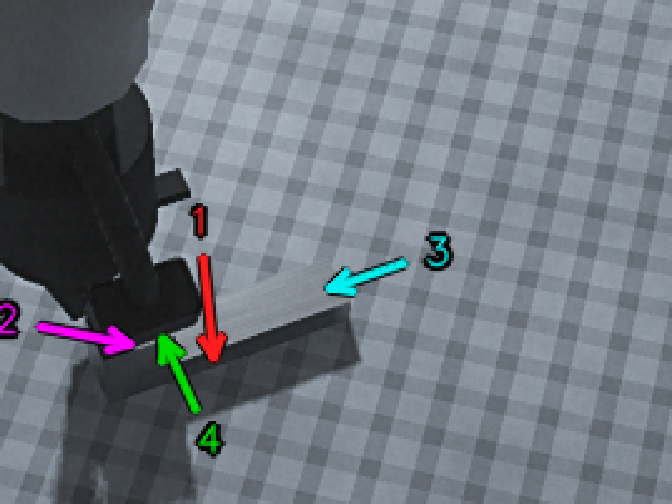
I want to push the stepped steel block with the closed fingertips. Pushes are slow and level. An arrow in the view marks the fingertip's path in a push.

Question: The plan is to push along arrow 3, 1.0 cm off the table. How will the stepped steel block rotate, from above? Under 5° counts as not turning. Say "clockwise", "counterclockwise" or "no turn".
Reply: no turn
